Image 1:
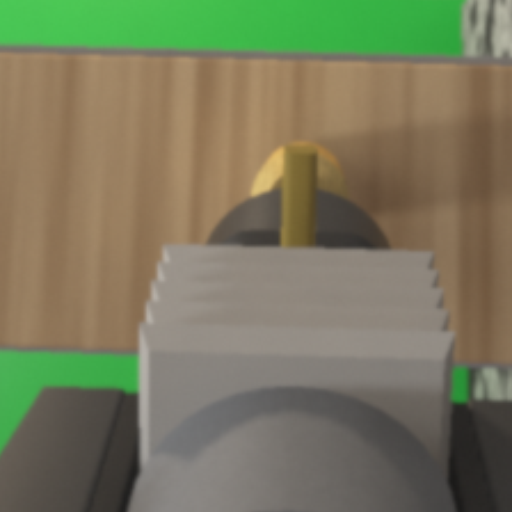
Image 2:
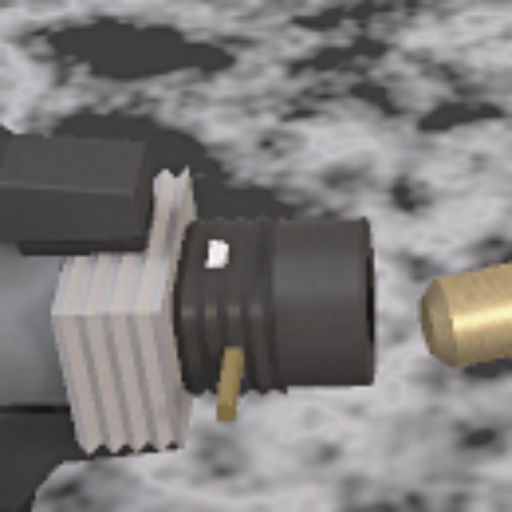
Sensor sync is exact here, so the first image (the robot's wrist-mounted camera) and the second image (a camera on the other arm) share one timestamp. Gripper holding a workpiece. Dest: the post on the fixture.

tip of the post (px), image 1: (299, 202)
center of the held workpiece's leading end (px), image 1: (297, 279)
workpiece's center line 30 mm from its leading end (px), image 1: (293, 479)
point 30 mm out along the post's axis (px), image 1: (293, 242)
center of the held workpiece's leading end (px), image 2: (370, 301)
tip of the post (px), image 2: (427, 327)
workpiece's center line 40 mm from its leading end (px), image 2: (47, 311)
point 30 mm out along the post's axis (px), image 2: (182, 380)
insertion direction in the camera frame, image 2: [0.96, -0.22, 0.18]
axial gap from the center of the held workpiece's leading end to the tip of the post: 5.1 mm
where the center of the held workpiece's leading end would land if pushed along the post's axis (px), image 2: (410, 293)
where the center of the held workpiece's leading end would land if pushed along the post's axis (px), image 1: (298, 270)
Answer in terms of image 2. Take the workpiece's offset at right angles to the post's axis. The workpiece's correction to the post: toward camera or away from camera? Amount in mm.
Toward camera, 5.7 mm.
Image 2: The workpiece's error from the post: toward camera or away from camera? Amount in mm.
Away from camera, 5.7 mm.
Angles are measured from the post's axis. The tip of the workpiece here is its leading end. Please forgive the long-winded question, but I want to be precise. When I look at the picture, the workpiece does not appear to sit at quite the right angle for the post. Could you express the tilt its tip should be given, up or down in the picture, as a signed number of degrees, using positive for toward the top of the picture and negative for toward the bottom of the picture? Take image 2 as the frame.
+10°
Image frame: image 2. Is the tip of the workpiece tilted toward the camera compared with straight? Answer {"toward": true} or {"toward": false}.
{"toward": true}
